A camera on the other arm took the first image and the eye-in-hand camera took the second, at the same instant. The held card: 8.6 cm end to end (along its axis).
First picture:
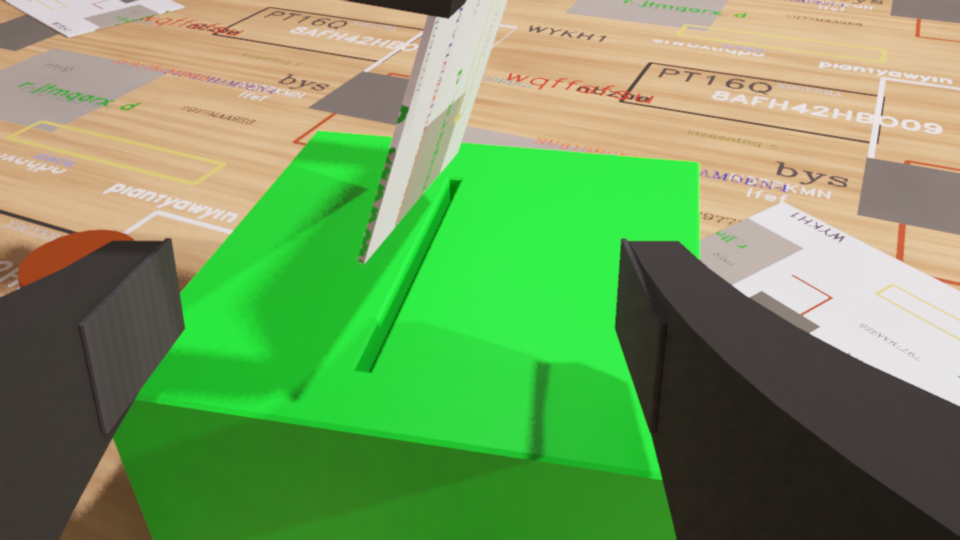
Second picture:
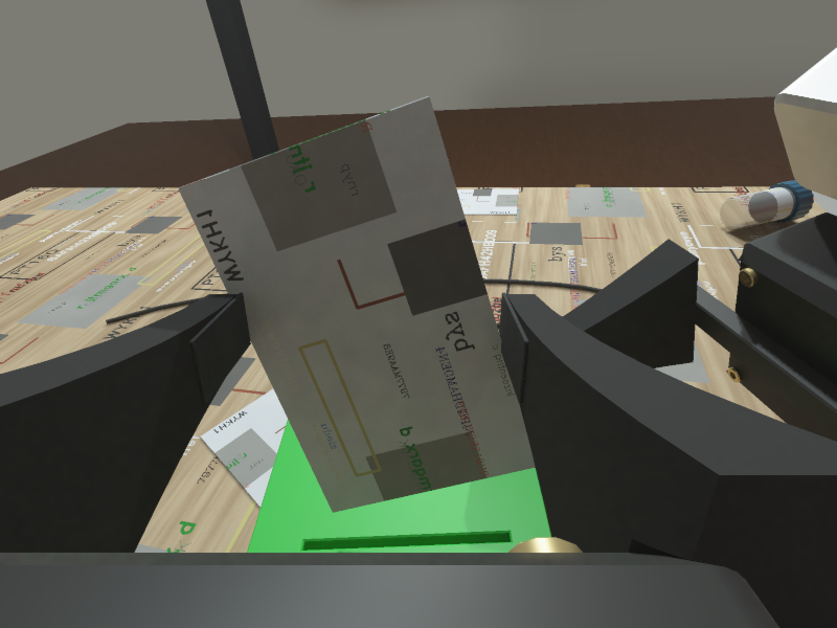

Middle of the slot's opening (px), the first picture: (416, 258)
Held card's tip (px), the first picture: (417, 196)
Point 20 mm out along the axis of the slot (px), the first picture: (408, 149)
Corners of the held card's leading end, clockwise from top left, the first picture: (450, 153), (455, 155), (367, 261), (360, 258)
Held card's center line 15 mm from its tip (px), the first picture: (447, 98)
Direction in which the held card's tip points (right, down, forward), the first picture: [-0.31, 0.86, 0.41]
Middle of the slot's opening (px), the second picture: (405, 540)
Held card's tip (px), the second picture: (431, 489)
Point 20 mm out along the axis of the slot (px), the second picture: (396, 497)
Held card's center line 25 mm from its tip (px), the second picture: (399, 406)
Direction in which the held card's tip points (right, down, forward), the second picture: [0.31, 0.90, 0.30]
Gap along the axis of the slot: 17.0 mm
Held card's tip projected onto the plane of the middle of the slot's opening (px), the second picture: (436, 526)
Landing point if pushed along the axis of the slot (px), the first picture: (423, 290)
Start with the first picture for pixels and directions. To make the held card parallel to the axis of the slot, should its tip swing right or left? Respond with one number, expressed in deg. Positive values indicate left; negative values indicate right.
-20
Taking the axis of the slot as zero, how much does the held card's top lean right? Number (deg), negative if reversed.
20
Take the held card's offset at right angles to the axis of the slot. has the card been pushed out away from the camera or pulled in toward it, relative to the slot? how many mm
pulled in toward the camera, 9.1 mm
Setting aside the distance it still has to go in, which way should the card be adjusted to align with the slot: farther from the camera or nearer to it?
Farther
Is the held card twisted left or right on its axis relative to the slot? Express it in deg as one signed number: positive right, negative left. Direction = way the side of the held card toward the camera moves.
0
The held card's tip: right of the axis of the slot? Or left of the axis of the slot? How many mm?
0.8 mm right
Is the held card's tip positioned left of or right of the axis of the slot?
Right
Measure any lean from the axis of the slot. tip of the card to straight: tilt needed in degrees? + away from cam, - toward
+8°
